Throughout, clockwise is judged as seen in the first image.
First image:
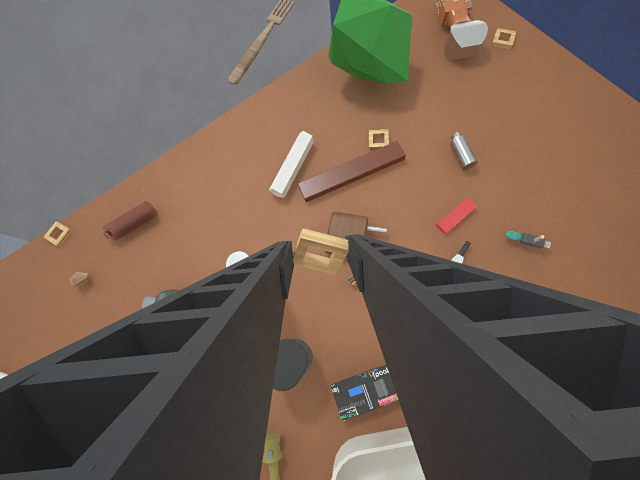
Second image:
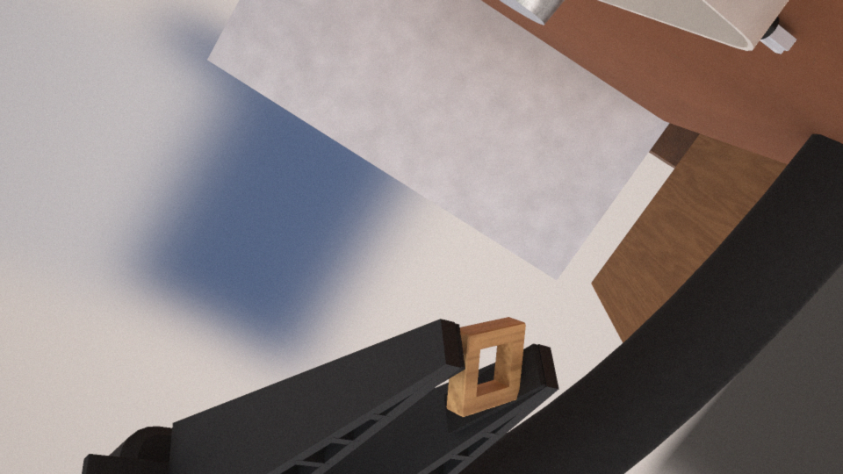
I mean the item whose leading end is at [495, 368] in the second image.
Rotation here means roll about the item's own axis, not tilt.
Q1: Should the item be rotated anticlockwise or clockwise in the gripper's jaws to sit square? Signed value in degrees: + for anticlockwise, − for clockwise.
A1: +18
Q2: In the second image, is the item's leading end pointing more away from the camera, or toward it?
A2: Toward
